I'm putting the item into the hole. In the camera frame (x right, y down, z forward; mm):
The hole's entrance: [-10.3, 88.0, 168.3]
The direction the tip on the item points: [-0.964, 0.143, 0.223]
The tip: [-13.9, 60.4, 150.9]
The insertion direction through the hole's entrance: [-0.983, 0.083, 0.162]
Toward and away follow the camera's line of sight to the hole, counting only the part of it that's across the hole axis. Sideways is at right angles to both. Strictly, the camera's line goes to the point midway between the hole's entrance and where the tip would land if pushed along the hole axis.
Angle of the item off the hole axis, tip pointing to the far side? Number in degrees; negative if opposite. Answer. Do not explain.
5
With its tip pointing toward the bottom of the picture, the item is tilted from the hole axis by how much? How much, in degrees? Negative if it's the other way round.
2
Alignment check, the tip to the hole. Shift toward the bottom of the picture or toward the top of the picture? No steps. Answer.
Down
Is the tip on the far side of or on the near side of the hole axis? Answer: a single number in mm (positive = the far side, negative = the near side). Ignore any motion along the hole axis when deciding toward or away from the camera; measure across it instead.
-27.6
